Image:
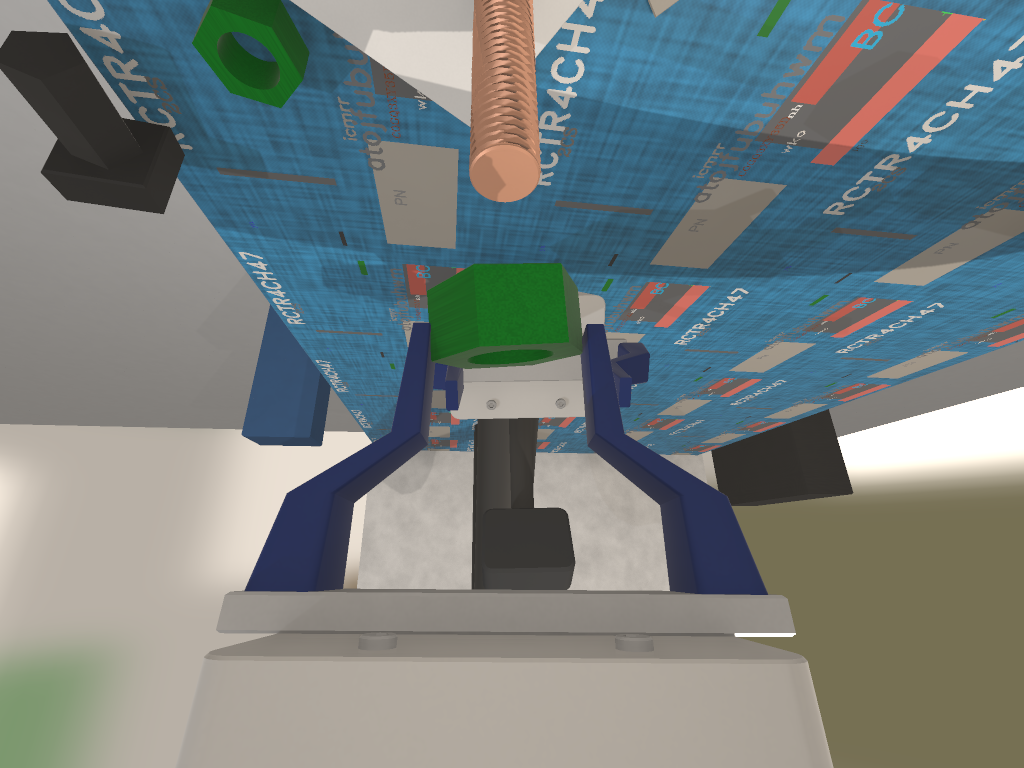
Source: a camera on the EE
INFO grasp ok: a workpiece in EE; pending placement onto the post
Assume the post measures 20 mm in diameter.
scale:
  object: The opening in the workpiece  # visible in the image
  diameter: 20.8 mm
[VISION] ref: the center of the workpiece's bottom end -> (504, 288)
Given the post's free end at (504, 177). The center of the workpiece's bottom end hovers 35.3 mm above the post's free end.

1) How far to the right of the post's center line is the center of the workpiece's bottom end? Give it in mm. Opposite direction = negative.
-0.3
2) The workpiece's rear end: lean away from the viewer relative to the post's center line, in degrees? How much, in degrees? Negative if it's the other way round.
15
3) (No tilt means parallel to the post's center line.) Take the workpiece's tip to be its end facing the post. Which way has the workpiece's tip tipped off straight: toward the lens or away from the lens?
Toward the lens, by 15°.
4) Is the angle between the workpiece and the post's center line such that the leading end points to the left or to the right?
Left
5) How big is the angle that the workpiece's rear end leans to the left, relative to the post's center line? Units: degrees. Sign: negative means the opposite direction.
-4
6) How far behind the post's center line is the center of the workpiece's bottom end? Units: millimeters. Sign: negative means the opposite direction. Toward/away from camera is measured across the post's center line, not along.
-0.1
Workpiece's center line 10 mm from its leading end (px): (508, 328)
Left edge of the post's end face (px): (471, 177)
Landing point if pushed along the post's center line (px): (503, 176)
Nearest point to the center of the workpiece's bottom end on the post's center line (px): (505, 288)
